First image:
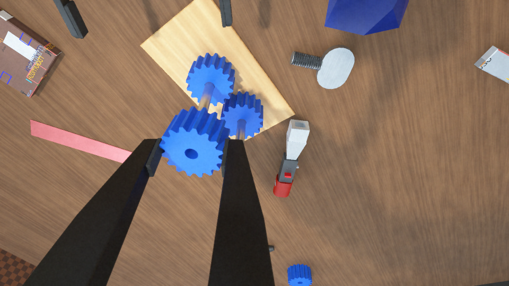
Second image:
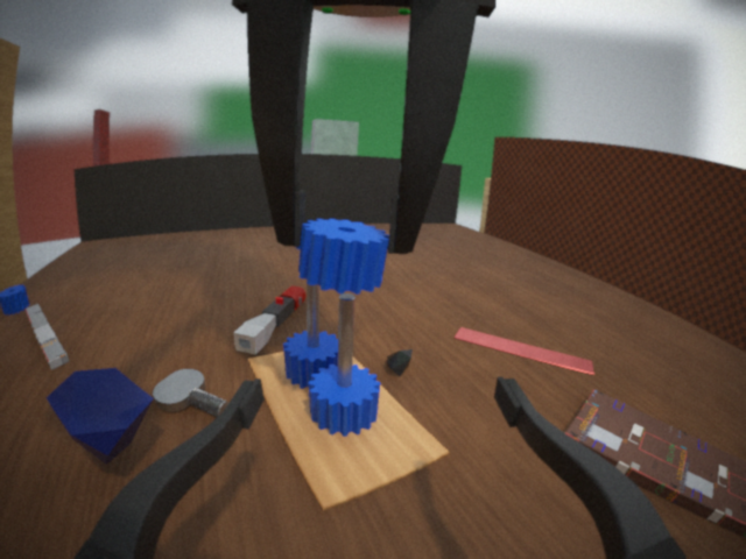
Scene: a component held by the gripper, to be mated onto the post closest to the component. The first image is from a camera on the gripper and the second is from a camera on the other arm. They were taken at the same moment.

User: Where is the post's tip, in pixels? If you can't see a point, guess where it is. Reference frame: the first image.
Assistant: (198, 123)
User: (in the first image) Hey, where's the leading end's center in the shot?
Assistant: (201, 131)
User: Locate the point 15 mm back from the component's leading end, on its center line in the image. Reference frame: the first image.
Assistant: (193, 148)
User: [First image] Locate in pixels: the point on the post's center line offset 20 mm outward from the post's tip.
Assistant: (192, 145)
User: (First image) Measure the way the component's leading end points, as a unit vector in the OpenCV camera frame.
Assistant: [0.13, -0.62, 0.77]
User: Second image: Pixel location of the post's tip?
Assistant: (347, 296)
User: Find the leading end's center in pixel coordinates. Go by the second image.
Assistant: (340, 276)
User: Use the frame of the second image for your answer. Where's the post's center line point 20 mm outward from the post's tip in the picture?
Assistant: (349, 249)
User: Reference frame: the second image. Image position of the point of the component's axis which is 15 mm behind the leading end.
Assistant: (345, 240)
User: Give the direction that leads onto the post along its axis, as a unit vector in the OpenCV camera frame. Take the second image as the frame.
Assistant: [-0.06, 0.94, 0.34]
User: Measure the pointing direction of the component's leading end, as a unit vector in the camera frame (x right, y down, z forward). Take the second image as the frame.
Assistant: [-0.16, 0.92, 0.36]
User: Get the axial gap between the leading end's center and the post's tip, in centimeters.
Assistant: 0.89 cm
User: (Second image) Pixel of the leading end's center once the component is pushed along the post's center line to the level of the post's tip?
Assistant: (339, 296)
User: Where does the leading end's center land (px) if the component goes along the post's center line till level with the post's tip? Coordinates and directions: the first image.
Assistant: (203, 122)
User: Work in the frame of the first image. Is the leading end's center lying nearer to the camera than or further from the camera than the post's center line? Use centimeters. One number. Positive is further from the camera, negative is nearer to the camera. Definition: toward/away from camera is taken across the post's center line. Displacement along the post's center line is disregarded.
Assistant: -0.17
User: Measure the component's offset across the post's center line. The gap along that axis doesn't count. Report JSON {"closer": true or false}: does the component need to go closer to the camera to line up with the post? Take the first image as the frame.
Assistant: {"closer": false}
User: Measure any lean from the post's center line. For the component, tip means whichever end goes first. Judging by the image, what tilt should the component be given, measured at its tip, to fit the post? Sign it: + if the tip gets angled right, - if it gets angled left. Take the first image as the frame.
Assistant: -6°
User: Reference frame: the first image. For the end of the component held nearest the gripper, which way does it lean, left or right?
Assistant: left
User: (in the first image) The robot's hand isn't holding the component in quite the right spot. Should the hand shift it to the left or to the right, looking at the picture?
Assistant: It should shift it to the left.
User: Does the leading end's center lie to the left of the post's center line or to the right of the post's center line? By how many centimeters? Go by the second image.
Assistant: Left, 0.32 cm
